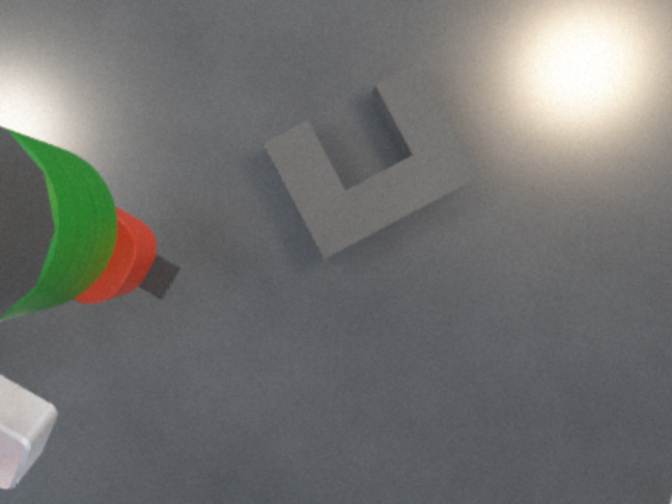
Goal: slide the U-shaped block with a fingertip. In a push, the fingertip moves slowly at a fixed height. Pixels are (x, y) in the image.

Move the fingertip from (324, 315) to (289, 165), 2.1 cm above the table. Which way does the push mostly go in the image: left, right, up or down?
up

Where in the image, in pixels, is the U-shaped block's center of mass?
(374, 169)

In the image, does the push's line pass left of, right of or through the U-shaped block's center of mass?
Left of it

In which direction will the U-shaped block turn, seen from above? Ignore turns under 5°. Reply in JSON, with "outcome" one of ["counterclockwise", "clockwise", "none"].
{"outcome": "clockwise"}
